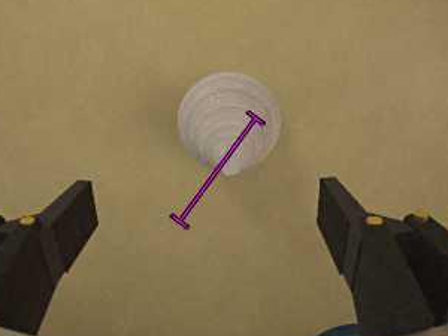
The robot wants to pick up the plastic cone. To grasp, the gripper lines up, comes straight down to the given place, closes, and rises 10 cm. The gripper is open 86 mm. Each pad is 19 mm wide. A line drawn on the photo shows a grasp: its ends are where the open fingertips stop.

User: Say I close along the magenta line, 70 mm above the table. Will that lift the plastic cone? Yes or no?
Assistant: Yes
